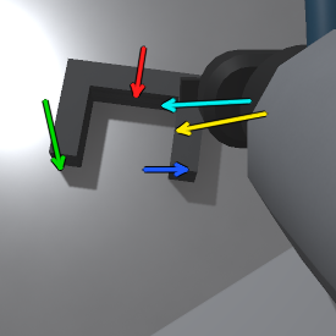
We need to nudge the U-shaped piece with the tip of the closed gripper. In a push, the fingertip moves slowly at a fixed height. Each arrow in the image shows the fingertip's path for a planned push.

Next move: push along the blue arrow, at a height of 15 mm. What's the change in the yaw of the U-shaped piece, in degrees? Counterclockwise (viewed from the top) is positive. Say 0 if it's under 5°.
12
